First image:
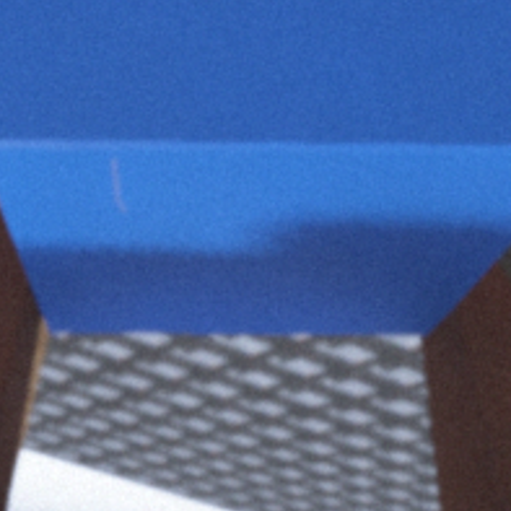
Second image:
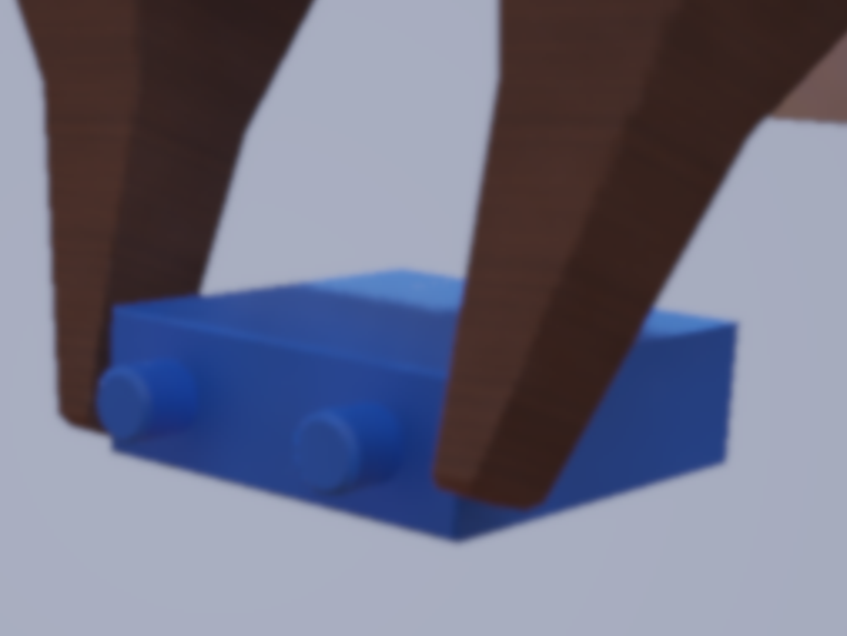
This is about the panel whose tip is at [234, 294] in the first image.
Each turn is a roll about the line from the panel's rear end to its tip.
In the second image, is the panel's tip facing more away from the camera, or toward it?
Toward

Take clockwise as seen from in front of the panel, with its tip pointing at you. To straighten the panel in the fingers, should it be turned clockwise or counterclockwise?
Counterclockwise

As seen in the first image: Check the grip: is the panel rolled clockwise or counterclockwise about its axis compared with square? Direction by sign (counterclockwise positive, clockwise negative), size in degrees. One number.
4

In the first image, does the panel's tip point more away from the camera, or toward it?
Away

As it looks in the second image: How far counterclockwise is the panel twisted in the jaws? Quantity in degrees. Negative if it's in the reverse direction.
-4
